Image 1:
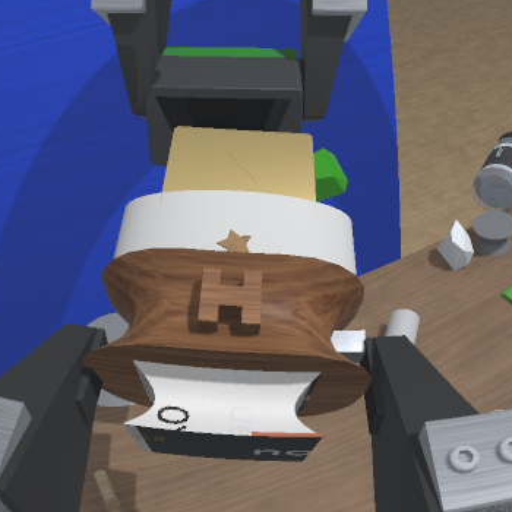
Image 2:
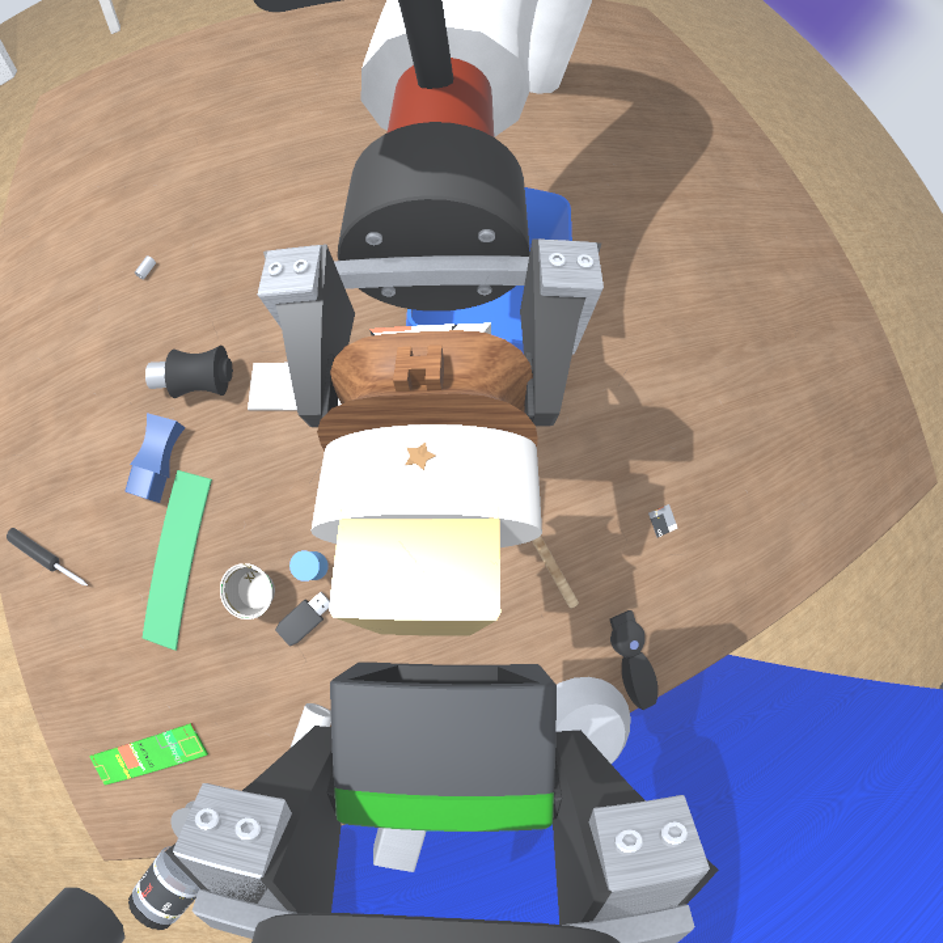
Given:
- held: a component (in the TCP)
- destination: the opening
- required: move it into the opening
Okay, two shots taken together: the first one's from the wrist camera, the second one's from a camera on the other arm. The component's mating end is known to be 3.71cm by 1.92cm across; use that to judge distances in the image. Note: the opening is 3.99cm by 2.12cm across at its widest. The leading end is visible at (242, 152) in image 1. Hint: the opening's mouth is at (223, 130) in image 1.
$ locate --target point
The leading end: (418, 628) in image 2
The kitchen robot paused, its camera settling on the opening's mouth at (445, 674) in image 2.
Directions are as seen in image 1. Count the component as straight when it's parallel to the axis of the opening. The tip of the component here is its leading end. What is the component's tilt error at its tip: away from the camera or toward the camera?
The tip is off by 16° toward the camera.
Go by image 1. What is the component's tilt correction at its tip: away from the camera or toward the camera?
The tip needs 16° away from the camera.
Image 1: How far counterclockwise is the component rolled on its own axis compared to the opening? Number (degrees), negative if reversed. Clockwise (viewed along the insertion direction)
-3
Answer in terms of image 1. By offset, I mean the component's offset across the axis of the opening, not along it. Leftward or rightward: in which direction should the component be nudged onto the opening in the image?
Leftward
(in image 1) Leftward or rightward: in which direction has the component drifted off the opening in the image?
Rightward
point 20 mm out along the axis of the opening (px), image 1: (217, 166)
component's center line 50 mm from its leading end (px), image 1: (231, 315)
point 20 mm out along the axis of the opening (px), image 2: (445, 587)
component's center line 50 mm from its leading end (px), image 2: (428, 443)
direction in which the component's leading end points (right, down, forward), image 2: [-0.01, 0.87, -0.49]
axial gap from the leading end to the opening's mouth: 10.4 mm
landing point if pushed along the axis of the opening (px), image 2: (418, 672)
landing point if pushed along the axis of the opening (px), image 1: (243, 134)
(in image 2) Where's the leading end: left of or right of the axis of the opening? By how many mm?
left, 6.0 mm
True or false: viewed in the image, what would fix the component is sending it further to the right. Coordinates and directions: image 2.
True
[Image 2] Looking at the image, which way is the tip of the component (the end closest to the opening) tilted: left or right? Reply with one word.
left
